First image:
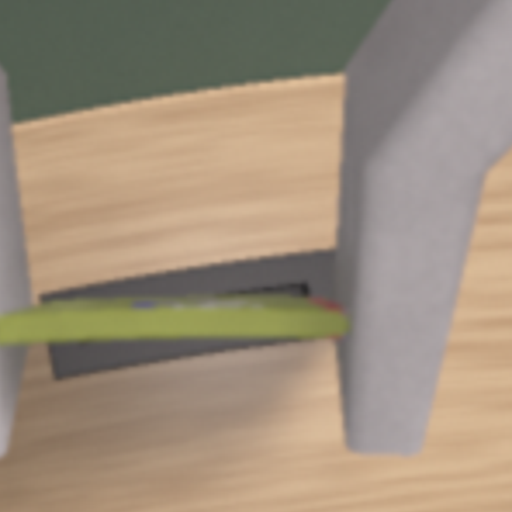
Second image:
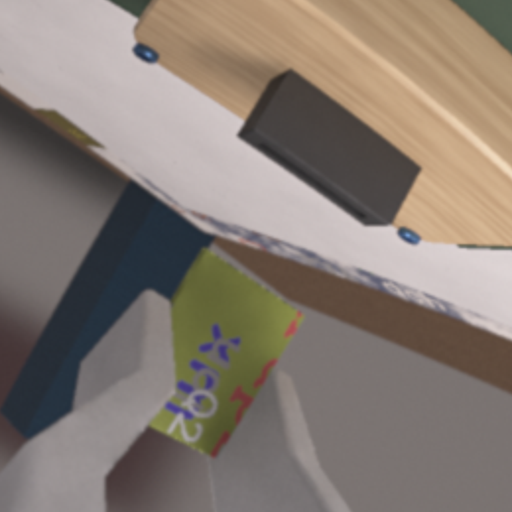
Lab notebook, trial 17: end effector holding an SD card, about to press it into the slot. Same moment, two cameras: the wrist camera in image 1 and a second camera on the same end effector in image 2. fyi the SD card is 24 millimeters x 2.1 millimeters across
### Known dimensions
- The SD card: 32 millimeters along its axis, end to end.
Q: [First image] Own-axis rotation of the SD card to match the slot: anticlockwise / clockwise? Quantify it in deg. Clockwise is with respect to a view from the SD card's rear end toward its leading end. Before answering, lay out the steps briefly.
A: Across its leading end, its midline runs from (188, 296) to (188, 318)
Matched to the slot, that would run from (186, 296) to (190, 318)
So it's rolled about 9° clockwise
Answer: Anticlockwise, 9 deg

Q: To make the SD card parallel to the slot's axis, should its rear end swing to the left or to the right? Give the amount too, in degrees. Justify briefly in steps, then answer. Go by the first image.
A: Leading end at (188, 307)
30 mm back along its center line: (172, 322)
If it were straight, that would be at (175, 300)
The difference has a component of 3.8 px to the left
At about 14.73 px/mm, that's 3.8 / 14.73 = 0.3 mm
Its rear end leans asin(0.3 / 30) = 1° that way, so its leading end points to the right
Answer: Right, 1 deg

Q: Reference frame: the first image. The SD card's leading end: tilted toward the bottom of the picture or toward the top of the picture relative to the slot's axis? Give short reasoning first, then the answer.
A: Leading end at (188, 307)
30 mm back along its center line: (172, 322)
If it were straight, that would be at (175, 300)
The difference has a component of 21.6 px toward the bottom of the picture
At about 13.92 px/mm, that's 21.6 / 13.92 = 1.6 mm
Its rear end leans asin(1.6 / 30) = 3° that way, so its leading end points toward the top of the picture
Answer: Up
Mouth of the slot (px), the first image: (193, 311)
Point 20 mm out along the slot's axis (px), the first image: (188, 308)
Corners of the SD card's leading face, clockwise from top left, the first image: (54, 300), (322, 297), (322, 319), (55, 322)
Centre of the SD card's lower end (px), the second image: (256, 282)
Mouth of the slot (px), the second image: (313, 181)
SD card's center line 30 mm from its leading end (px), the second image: (170, 422)
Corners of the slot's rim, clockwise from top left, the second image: (257, 144), (262, 142), (367, 217), (360, 217)
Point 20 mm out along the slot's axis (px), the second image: (261, 272)
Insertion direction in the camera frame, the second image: [0.50, -0.87, -0.04]
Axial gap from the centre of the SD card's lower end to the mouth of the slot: 22.1 mm
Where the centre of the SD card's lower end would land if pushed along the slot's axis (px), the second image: (314, 181)
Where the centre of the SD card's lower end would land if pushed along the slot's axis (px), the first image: (194, 311)
